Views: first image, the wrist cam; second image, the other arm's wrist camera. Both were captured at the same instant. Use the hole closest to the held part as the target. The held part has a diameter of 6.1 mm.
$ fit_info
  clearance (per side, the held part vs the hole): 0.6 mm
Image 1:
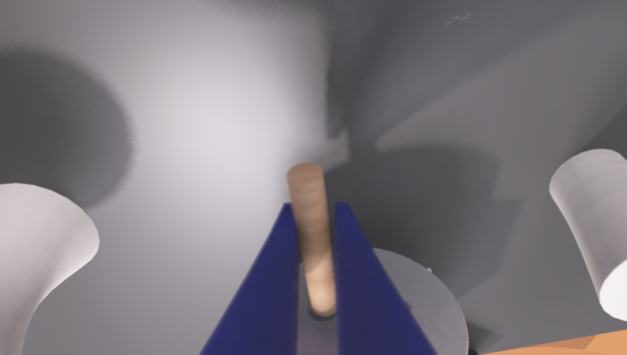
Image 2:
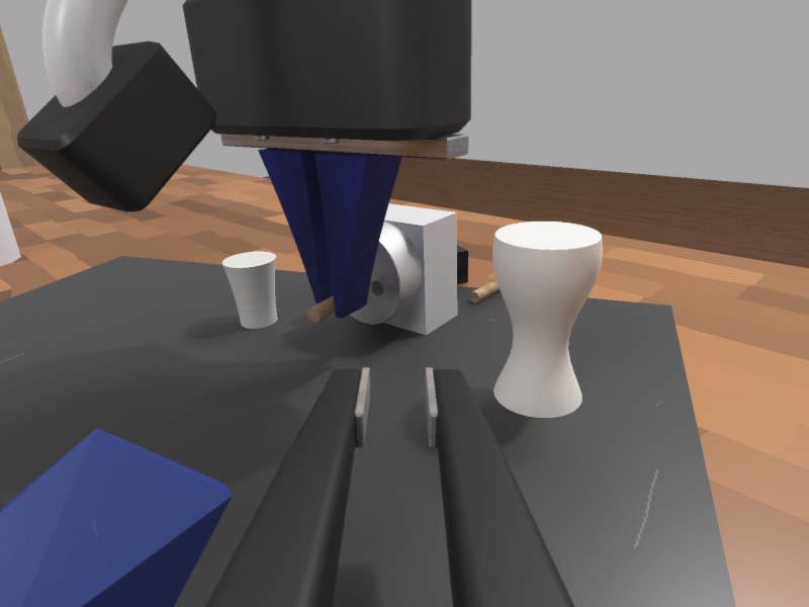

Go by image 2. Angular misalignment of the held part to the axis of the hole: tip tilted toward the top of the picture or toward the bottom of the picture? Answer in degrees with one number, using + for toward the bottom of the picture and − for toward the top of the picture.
-3

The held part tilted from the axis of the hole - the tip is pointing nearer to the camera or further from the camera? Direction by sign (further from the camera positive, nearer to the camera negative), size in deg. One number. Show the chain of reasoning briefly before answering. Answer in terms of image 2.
If it were straight, the held part would be seen about 47° from end-on
It's seen about 41° from end-on
Its tail end leans 47 - 41 = 6° nearer to the camera, so its tip points further from the camera
Answer: 6

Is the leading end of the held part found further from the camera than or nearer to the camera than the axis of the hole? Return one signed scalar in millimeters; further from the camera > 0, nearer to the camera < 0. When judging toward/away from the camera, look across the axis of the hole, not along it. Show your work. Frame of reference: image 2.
Image 2: tip at (366,285), hole at (376,288)
Image 1: tip at (325,303), hole at (322,307)
Let g be the gap along the axis, d the offset away from image 2's camera, and s the offset downward in image 2
s ≈ -3.0 mm
In image 2 it looks 3.3 mm out along the axis: 0.72 g + 0.7 d + 0.01 s = 3.3
In image 1 it looks 0.7 mm across the axis (right is positive): 0.86 d - 0.51 s = 0.7
Solving: g = 5.6 mm, d = -1.0 mm
Answer: -1.0

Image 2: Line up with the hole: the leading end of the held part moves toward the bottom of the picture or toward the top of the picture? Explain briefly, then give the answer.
Tip at (366,285), hole at (376,288)
Gap along the axis ≈ 5.6 mm
Pushed straight in, it lands at (375,281)
Its miss has a component of 7.1 px toward the top of the picture
Scale that way ≈ 2.32 px/mm
Offset = 7.1 / 2.32 = 3.1 mm
Answer: Down
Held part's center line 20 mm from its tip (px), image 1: (314,236)
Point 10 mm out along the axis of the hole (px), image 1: (322,278)
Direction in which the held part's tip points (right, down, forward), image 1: [0.12, 0.79, 0.60]
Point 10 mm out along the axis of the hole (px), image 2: (361,295)
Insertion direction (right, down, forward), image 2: [0.61, -0.33, 0.72]
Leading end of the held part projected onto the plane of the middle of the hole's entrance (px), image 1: (325,319)

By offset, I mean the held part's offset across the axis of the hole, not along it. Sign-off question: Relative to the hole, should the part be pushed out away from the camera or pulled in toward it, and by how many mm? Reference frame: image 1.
Out away from the camera, 3.2 mm

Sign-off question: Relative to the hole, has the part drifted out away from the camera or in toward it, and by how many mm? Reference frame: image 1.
In toward the camera, 3.2 mm
